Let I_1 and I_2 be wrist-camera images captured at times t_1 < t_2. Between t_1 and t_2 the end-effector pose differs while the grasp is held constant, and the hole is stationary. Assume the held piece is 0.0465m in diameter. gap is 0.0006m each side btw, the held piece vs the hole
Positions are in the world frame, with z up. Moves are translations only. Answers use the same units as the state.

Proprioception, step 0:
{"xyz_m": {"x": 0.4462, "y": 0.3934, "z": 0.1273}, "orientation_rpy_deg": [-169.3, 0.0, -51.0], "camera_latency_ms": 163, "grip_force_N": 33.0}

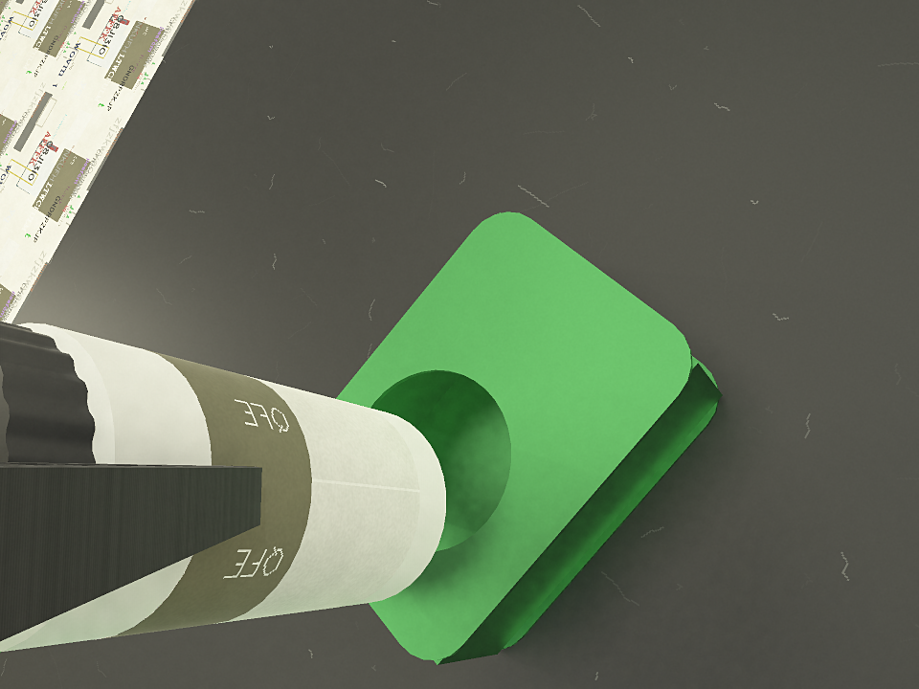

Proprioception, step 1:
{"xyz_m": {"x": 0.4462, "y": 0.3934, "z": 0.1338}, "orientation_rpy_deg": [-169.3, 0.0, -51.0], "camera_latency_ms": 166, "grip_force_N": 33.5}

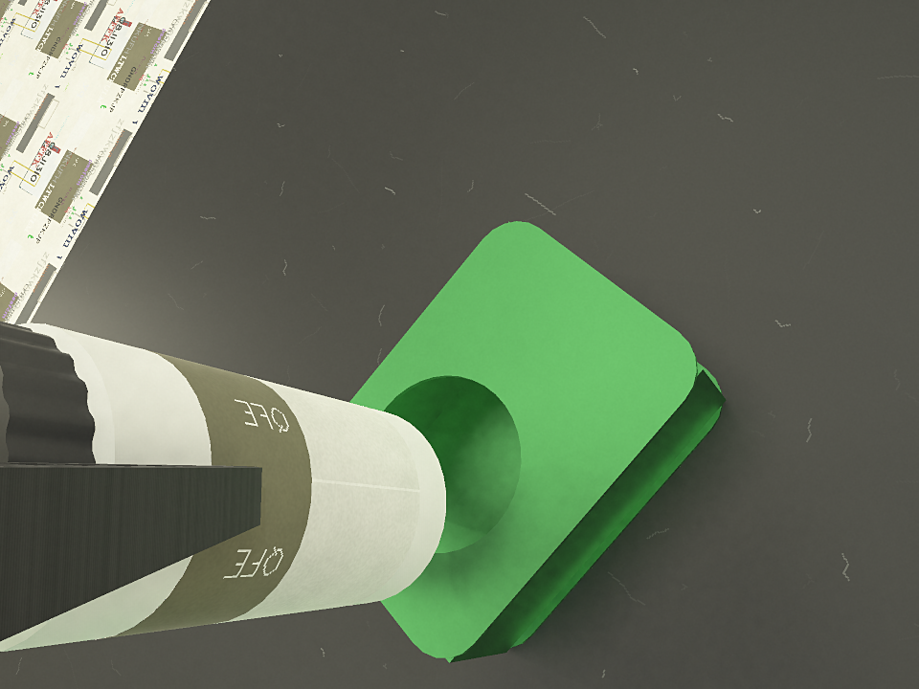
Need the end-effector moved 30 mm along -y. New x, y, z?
{"x": 0.4462, "y": 0.3634, "z": 0.1338}
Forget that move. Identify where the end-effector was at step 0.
{"x": 0.4462, "y": 0.3934, "z": 0.1273}
